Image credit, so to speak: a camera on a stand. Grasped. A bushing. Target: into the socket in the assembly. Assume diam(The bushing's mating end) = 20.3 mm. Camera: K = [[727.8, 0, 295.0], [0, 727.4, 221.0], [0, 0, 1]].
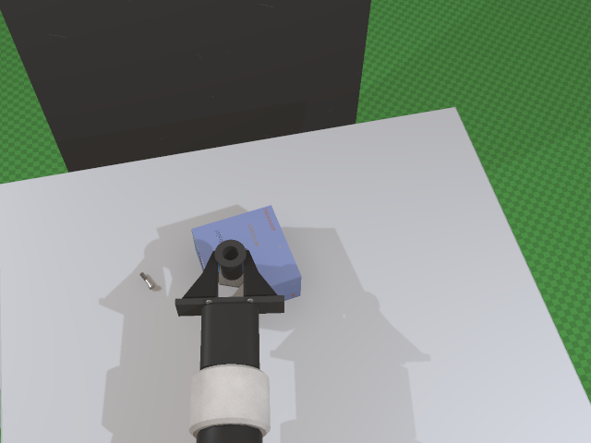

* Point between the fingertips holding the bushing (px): [231, 251]
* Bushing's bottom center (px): [232, 270]
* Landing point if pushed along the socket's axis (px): [232, 270]
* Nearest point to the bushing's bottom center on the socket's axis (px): [232, 270]
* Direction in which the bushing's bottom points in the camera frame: [-0.02, 0.53, 0.85]
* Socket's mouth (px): [232, 270]
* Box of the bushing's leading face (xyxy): [221, 260, 243, 280]
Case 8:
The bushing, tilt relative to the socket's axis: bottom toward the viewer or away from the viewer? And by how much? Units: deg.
Away, 0.3 degrees
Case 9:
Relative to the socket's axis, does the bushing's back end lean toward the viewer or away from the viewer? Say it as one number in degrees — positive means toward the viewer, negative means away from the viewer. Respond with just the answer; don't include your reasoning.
0.3
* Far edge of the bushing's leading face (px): [231, 260]
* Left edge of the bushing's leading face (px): [221, 271]
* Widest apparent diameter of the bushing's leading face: 22 px
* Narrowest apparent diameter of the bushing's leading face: 20 px
